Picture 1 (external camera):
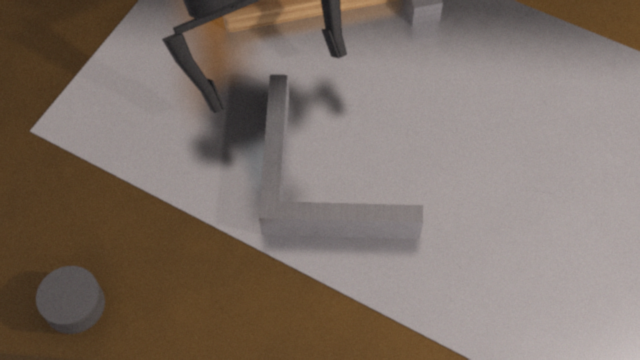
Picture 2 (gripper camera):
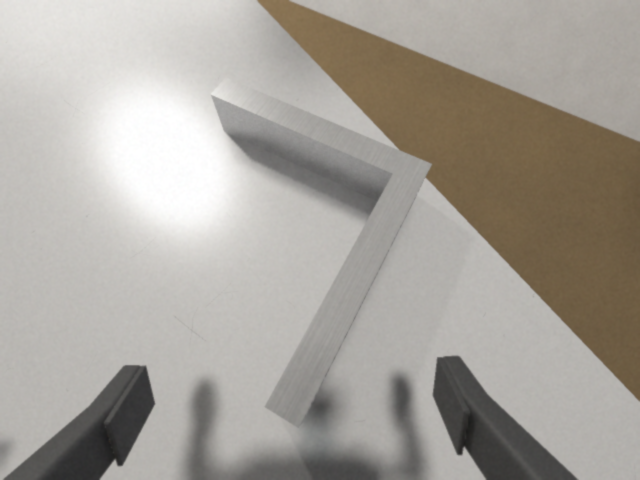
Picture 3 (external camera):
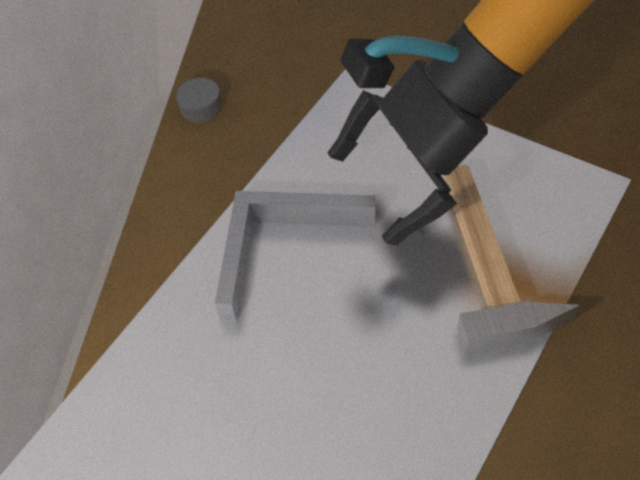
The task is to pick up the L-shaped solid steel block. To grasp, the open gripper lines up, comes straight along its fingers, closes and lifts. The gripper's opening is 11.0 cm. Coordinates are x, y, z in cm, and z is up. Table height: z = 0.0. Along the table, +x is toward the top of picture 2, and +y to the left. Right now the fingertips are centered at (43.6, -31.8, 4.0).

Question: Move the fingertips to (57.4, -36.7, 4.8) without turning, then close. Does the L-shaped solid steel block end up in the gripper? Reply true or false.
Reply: false

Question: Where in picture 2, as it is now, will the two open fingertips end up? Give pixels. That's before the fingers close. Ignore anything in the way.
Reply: (289, 100) and (496, 96)

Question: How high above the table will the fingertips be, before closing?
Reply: 4.8 cm
